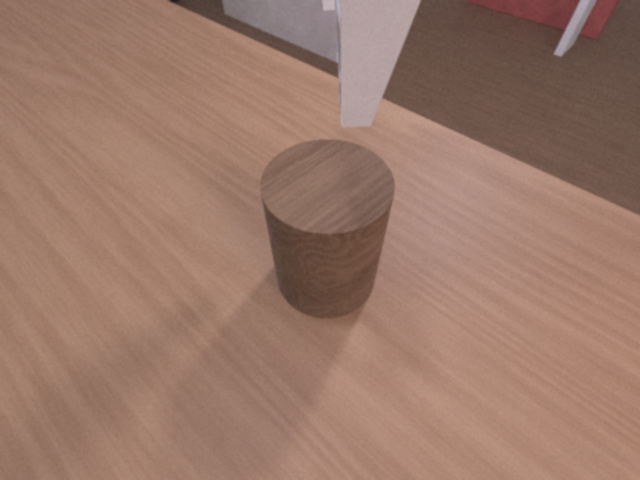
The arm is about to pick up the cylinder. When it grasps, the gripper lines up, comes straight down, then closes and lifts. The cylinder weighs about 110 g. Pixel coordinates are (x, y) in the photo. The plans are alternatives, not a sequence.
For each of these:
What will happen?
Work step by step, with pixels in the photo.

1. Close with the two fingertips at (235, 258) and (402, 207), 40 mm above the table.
Way in: clear.
The fingers overlap it by 33 mm from their tips.
Width at the pads: 56 mm
Once gripped, the pads press on it head-on.
Weight: about 110 g
Center of mass: (326, 234), 1 mm horizontally from the middle of where it's gripped
The pads can hold that.
Answer: It's held firmly, and lifts cleanly.

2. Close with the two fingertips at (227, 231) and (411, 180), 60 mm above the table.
Way in: clear.
The fingers overlap it by 14 mm from their tips.
Width at the pads: 56 mm
Once gripped, the pads press on it head-on.
Weight: about 110 g
Center of mass: (326, 234), 0 mm horizontally from the middle of where it's gripped
The pads can hold that.
Answer: It's held firmly, and lifts cleanly.
